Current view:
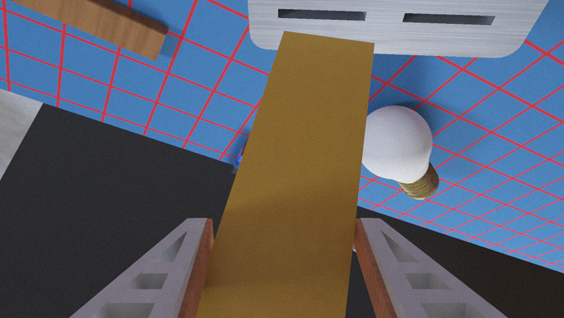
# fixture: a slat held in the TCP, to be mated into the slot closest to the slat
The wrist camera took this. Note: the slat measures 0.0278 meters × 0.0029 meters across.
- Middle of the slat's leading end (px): [328, 40]
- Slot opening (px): [321, 14]
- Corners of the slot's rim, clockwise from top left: [277, 8], [366, 11], [364, 20], [277, 18]
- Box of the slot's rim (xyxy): [277, 8, 366, 20]
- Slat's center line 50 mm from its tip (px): [299, 171]
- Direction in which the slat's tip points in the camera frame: [0.21, -0.78, 0.58]
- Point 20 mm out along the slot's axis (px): [322, 55]
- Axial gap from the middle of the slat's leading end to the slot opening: 11.4 mm
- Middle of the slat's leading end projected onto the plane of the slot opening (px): [327, 18]
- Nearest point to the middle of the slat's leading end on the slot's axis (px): [322, 37]
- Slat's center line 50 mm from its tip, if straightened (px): [333, 175]
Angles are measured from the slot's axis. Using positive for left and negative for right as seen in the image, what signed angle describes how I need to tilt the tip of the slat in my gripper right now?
9°
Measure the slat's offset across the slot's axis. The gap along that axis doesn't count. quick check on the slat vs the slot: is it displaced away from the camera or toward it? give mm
away from the camera, 1.3 mm
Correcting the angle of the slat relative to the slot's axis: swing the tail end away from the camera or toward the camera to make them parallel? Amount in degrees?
Away, 1°
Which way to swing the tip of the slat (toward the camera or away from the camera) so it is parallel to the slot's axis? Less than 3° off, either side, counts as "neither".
neither
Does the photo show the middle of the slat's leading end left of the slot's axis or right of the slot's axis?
Right
